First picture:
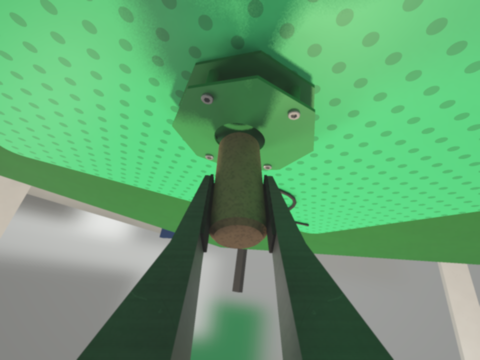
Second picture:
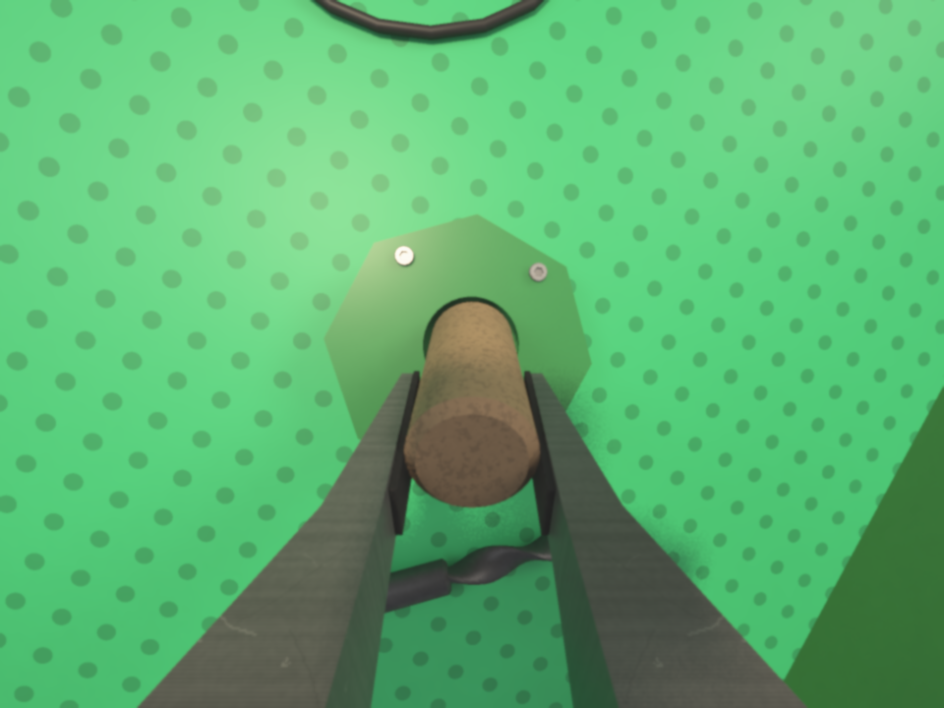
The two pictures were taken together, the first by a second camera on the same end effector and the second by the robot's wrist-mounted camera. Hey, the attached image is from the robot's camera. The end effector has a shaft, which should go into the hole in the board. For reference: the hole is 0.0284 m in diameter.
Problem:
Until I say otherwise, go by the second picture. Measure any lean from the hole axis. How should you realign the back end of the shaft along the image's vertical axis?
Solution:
Tilt it up
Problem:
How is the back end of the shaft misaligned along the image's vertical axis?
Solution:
Tilted down
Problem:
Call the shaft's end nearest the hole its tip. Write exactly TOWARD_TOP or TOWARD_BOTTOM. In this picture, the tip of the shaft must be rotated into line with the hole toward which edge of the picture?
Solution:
TOWARD_BOTTOM
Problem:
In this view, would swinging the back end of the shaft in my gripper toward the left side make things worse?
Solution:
Yes
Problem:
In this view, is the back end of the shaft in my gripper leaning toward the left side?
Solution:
Yes
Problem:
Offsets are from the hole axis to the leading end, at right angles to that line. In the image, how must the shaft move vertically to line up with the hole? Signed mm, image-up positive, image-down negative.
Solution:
-2.2 mm
